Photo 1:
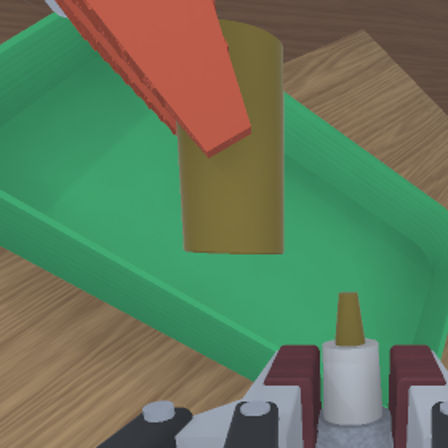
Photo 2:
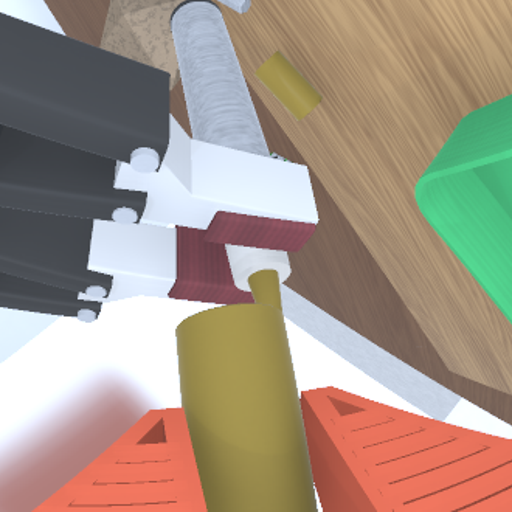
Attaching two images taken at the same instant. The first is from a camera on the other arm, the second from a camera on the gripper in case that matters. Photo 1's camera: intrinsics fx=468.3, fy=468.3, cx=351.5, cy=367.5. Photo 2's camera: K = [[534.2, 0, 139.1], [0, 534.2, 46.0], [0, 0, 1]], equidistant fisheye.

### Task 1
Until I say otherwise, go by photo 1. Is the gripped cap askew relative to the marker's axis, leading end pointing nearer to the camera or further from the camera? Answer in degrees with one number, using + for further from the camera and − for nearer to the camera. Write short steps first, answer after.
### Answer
If it were straight, the gripped cap would be seen about 90° from end-on
It's seen about 89° from end-on
Its tail end leans 90 - 89 = 1° nearer to the camera, so its leading end points further from the camera
Final answer: 1
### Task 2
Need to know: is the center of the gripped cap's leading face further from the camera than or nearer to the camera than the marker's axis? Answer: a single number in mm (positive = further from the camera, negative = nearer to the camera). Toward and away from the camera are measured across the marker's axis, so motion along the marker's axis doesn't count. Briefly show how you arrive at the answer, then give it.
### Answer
Photo 1: leading end at (235, 252), marker at (348, 292)
Photo 2: leading end at (229, 323), marker at (273, 322)
Let g be the gap along the axis, d the offset away from photo 1's camera, and s the offset to the right in photo 1
s ≈ -20.8 mm
In photo 1 it looks 7.6 mm out along the axis: 1.0 g + 0.1 d + 0.01 s = 7.6
In photo 2 it looks -6.6 mm across the axis (right is positive): 0.92 d - 0.38 s = -6.6
Solving: g = 9.4 mm, d = -15.8 mm
Final answer: -15.8
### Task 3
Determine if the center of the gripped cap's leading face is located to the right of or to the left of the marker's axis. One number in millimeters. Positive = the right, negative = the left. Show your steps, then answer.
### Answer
Leading end at (235, 252), marker at (348, 292)
Gap along the axis ≈ 9.3 mm
Pushed straight on, it lands at (240, 307)
Its miss has a component of 107.2 px to the left
Scale that way ≈ 5.15 px/mm
Offset = 107.2 / 5.15 = 20.8 mm
Final answer: -20.8
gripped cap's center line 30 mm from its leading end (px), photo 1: (229, 54)
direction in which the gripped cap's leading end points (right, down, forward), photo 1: [-0.03, 0.97, 0.26]
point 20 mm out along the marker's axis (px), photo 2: (293, 413)
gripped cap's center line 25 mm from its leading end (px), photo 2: (249, 481)
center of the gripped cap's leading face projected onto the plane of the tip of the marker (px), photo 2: (220, 274)
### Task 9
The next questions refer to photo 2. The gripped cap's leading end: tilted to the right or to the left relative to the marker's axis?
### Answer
right
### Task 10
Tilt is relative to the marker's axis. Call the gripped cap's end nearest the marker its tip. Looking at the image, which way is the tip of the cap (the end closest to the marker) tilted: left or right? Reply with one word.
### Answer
right
